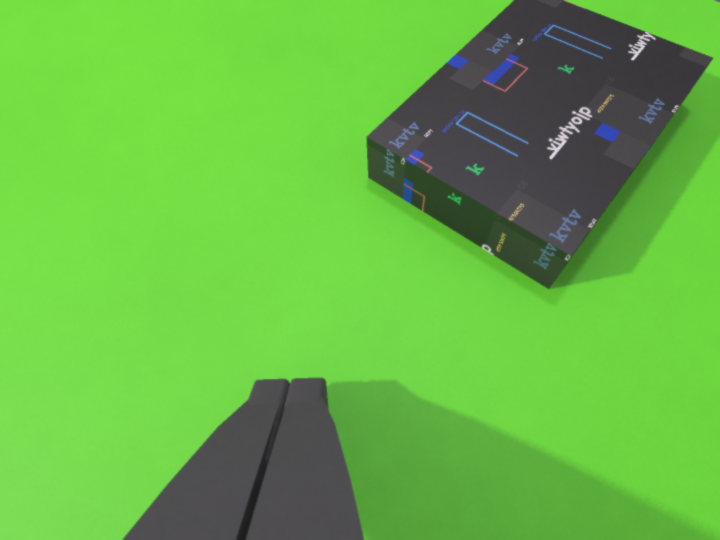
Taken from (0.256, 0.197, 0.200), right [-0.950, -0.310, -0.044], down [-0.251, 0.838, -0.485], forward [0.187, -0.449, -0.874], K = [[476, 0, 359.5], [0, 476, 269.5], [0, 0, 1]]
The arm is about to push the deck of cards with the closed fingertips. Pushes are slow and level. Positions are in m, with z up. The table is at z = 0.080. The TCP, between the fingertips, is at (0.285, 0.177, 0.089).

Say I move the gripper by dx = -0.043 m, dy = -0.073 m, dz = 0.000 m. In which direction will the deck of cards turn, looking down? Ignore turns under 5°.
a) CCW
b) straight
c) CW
a

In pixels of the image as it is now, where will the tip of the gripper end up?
(528, 199)
